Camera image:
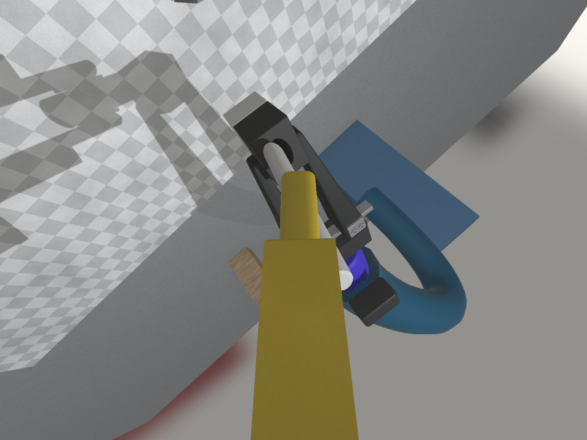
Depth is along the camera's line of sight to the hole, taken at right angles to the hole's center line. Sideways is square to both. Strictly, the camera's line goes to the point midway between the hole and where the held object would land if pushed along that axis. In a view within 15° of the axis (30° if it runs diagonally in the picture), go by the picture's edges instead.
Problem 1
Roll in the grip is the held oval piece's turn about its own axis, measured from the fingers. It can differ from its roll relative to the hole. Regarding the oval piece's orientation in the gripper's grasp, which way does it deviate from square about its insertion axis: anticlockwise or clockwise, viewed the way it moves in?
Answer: Anticlockwise

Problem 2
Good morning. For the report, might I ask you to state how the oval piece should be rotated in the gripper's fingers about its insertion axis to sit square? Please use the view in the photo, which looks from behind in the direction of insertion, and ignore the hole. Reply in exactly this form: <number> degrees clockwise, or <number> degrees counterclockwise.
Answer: 22 degrees clockwise

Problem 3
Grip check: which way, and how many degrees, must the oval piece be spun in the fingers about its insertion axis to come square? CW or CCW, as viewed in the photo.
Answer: CW 22°

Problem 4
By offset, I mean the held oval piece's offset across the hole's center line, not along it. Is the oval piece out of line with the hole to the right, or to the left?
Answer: left

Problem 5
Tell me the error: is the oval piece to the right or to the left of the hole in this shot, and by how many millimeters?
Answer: To the left, 3.4 millimeters

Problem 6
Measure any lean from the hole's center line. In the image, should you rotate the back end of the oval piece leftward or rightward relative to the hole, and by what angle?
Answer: Rightward, 11°

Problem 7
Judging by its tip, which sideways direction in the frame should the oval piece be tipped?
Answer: Left

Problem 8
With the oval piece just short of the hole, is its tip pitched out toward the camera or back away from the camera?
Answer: Out toward the camera

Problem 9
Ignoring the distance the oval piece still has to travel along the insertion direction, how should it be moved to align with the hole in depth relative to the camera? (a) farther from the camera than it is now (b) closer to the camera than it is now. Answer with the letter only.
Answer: a
